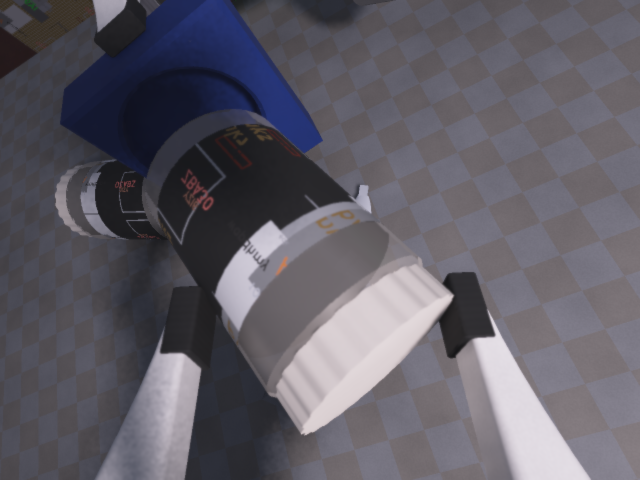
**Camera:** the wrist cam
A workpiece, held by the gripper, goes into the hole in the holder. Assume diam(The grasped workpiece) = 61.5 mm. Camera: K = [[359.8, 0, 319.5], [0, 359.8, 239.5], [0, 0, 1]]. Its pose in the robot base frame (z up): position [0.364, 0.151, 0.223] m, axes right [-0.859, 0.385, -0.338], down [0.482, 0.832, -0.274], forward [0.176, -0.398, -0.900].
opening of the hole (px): (198, 136)
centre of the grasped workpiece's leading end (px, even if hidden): (219, 176)
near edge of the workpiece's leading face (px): (205, 116)
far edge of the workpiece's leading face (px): (229, 220)
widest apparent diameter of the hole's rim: 141 px
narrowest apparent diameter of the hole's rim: 114 px
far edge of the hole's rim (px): (210, 183)
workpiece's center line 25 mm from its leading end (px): (250, 212)
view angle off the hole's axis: 37°
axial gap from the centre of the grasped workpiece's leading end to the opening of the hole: 35 mm
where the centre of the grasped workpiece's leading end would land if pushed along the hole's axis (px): (206, 125)
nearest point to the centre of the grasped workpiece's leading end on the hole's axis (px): (210, 187)
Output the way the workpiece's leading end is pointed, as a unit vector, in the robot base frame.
[0.30, -0.95, -0.03]
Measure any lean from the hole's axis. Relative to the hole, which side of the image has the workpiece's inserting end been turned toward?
Left
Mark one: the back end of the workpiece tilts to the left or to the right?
right
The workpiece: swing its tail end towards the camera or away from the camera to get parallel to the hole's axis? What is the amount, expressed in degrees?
2° away
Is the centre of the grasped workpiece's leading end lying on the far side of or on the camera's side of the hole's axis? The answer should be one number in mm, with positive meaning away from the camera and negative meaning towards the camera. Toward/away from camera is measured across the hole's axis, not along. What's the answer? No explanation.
-5
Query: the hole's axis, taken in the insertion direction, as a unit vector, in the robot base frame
[0.00, -0.99, -0.17]
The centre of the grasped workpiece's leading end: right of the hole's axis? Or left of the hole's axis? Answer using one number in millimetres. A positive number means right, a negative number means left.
5
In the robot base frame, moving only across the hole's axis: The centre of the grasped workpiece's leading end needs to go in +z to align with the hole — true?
no
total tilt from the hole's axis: 19°
